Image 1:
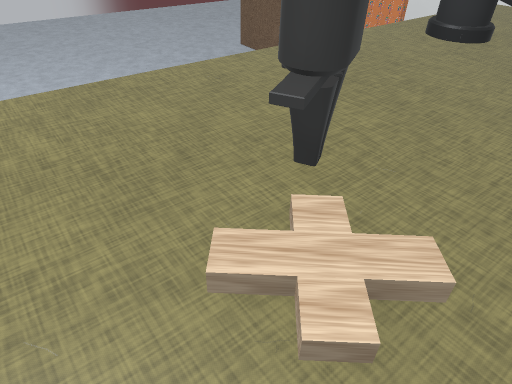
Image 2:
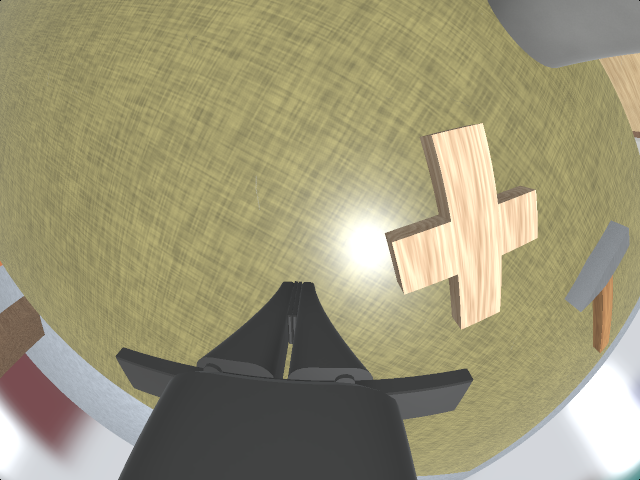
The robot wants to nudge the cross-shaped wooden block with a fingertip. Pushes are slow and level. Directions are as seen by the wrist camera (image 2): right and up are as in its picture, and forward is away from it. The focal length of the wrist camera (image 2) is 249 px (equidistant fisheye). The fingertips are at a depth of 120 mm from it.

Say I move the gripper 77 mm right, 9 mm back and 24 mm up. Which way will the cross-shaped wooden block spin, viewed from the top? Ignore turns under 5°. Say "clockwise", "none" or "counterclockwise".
none

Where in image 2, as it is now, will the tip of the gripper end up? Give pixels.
[453, 245]

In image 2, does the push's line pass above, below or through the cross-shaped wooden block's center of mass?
Through it

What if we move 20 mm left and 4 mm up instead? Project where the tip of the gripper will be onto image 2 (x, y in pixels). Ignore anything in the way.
[258, 284]

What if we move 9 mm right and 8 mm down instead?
[317, 309]

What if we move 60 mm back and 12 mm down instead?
[281, 381]
